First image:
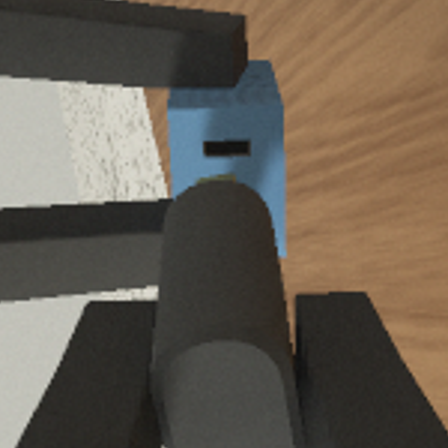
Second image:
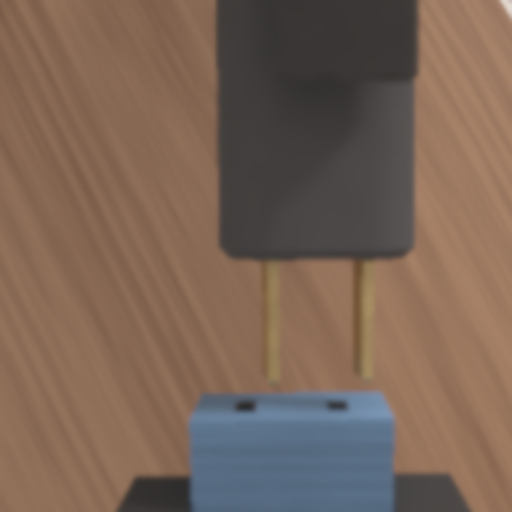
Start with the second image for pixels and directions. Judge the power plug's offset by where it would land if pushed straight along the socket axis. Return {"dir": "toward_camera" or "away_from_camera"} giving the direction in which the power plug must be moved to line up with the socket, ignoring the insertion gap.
{"dir": "away_from_camera"}

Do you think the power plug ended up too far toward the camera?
Yes

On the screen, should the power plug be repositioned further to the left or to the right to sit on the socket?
It should be repositioned further to the left.
